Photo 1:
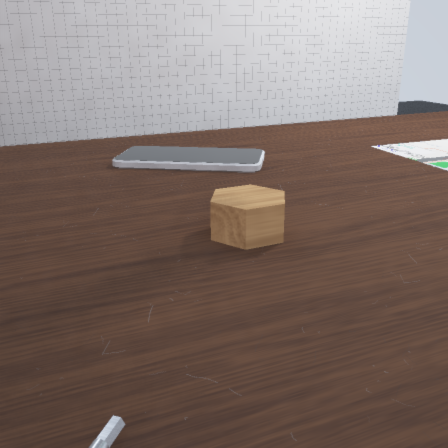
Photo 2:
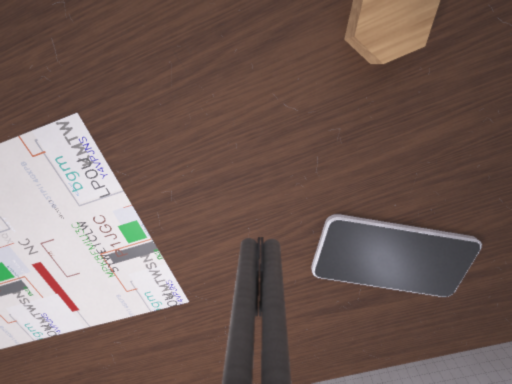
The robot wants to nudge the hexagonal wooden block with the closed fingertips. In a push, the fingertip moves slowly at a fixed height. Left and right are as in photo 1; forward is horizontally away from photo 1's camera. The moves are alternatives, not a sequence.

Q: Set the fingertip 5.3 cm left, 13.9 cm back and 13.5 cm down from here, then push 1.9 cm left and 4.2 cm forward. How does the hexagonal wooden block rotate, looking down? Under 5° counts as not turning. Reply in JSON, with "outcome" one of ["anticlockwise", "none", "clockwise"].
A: {"outcome": "none"}

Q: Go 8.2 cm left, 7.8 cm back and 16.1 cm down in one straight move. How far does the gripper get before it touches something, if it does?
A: About 15.4 cm

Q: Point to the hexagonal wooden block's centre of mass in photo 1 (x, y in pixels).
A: (248, 215)

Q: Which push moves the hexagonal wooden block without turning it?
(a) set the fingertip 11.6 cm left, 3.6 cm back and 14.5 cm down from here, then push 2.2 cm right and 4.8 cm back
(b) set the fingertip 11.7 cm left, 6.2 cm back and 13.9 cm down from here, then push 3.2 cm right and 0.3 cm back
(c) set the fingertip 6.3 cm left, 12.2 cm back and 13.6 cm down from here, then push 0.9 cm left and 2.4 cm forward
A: (c)

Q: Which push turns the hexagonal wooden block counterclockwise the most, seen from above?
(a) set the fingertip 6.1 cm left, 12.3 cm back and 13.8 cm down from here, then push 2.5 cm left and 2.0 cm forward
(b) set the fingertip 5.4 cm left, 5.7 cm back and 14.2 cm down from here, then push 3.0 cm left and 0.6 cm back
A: (b)
